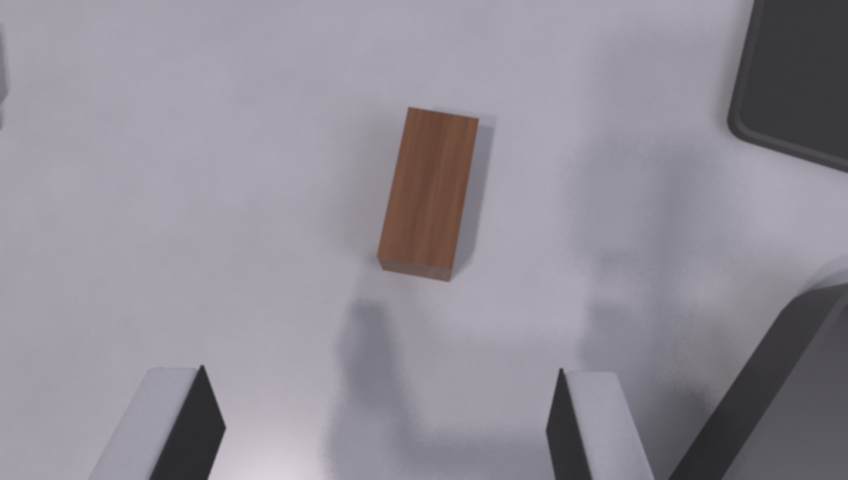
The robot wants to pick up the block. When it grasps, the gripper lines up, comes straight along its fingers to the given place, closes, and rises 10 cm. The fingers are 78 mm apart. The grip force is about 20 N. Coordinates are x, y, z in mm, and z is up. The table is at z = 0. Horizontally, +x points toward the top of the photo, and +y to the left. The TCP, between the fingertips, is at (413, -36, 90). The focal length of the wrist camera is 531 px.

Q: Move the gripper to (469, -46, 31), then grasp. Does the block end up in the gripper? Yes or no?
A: Yes
